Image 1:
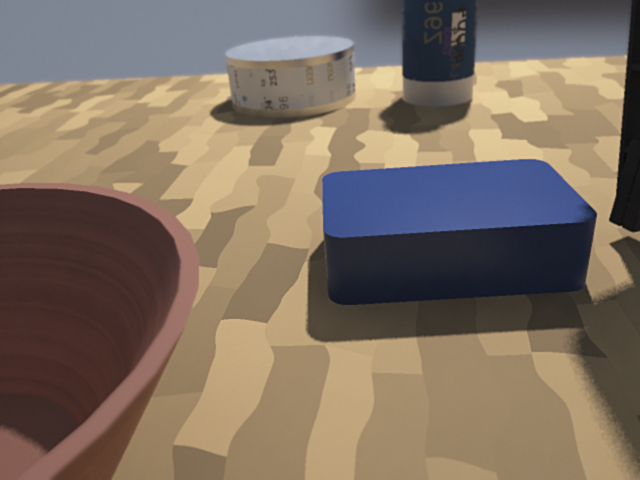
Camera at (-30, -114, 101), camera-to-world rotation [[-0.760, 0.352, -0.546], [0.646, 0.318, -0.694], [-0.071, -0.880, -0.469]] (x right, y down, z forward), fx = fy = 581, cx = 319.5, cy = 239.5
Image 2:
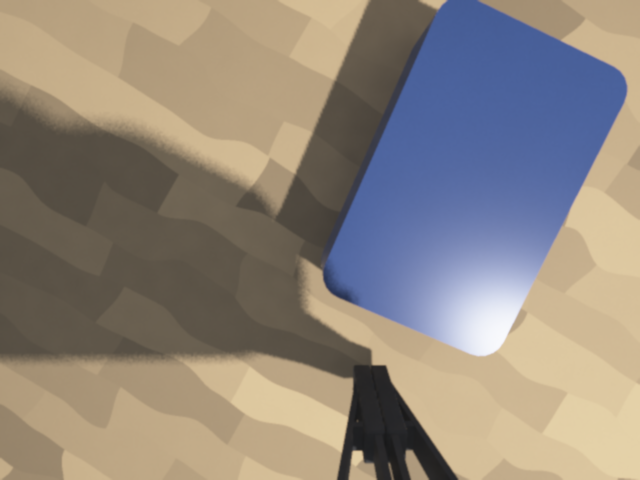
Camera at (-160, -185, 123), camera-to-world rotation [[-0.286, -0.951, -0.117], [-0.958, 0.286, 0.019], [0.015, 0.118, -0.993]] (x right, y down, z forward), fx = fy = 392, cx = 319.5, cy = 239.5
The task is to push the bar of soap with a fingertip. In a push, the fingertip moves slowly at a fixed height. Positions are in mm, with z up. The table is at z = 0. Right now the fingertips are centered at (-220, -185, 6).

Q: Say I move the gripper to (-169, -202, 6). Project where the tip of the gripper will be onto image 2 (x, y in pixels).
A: (377, 206)

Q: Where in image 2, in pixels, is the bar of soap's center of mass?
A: (455, 186)

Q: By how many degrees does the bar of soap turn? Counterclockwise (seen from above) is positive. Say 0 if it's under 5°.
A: -20
